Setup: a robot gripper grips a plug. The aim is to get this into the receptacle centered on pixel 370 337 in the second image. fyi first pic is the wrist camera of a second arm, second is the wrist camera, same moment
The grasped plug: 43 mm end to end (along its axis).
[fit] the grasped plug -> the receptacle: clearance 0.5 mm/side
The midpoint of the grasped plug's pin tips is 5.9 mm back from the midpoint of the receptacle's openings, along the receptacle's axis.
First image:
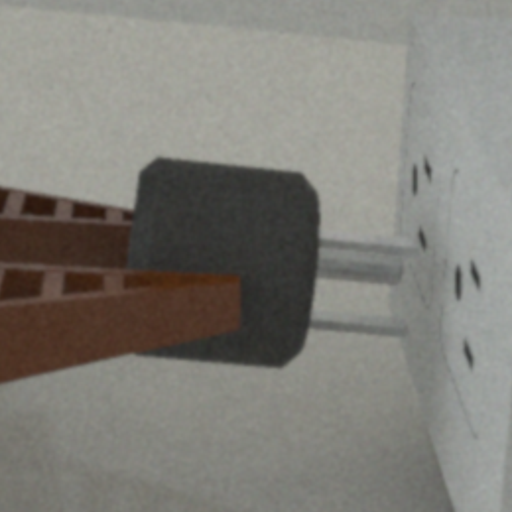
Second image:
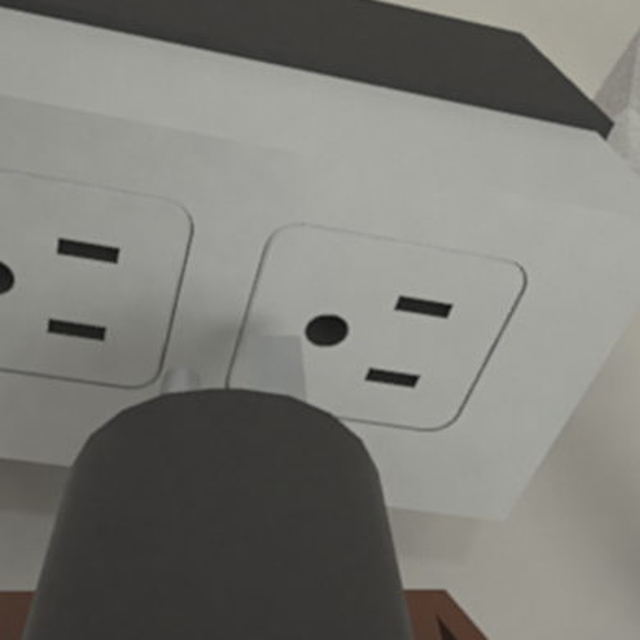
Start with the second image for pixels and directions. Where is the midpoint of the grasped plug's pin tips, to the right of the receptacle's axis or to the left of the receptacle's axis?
left

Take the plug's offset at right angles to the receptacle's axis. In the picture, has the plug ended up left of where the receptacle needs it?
Yes

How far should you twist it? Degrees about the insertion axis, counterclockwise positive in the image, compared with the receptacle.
-10.8

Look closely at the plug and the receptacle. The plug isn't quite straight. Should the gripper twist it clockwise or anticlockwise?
clockwise

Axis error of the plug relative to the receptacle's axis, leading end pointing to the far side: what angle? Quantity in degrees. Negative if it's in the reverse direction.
5.5

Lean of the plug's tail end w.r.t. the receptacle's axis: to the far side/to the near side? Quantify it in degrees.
5.5 degrees to the near side
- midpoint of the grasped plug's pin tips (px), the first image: (406, 280)
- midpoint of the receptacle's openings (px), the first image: (465, 299)
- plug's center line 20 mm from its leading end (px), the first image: (280, 268)
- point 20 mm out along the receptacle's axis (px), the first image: (331, 300)
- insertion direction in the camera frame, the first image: [0.99, 0.02, 0.16]
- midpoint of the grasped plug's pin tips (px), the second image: (229, 379)
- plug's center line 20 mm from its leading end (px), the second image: (224, 523)
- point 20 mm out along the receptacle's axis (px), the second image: (400, 473)
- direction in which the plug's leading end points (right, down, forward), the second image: [-0.02, -0.39, 0.92]
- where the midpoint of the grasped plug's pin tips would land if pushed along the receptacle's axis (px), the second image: (230, 345)
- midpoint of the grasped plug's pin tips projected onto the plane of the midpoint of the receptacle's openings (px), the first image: (442, 280)

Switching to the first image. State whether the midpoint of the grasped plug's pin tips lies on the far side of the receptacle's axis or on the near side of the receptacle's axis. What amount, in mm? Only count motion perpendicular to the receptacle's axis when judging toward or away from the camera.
18.0 mm to the far side

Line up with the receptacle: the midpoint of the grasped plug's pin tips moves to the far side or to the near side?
near side
